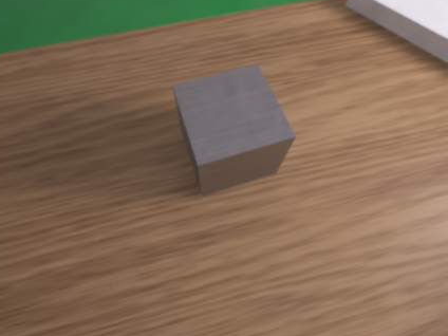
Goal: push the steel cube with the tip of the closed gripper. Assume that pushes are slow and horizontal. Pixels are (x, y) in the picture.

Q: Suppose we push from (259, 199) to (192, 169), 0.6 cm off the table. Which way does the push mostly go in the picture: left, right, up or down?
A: left

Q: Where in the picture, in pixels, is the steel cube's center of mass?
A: (228, 132)

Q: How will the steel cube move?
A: It slides, and turns clockwise by about 30° (seen from above).
